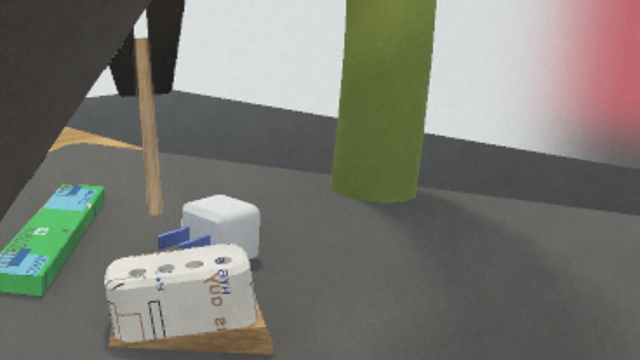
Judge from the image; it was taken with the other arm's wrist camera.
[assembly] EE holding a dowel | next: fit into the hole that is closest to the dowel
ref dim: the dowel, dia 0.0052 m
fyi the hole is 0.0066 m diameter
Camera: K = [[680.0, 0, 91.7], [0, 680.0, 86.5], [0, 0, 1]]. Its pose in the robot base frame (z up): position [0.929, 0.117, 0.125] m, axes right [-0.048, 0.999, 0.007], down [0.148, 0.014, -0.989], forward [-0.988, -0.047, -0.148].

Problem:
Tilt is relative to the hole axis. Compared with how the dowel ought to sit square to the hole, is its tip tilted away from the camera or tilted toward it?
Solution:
Toward it

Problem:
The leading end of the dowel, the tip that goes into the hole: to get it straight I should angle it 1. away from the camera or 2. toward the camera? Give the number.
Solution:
1

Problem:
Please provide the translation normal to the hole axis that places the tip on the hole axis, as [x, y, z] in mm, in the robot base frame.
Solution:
[-1.8, 0.1, 0.0]

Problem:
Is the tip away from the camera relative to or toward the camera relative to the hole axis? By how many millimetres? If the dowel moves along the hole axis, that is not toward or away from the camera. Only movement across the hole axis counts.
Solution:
toward, 1.8 mm

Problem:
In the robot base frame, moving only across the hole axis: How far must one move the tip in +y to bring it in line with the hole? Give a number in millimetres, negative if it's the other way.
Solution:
0.1

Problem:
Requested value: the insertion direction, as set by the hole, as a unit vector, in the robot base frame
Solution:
[0.01, 0.18, -0.98]

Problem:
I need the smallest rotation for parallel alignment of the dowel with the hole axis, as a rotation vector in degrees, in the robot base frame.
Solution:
[5, 4, 1]
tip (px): (155, 212)
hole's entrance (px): (165, 268)
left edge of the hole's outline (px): (156, 269)
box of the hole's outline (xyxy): [156, 264, 174, 272]
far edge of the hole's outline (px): (164, 264)
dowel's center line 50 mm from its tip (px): (143, 70)
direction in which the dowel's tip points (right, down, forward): [0.09, 0.99, 0.07]
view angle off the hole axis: 67°
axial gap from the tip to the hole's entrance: 21.6 mm
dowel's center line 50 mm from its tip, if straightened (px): (131, 73)
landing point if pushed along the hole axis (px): (165, 270)
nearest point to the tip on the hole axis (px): (155, 210)
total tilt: 6°
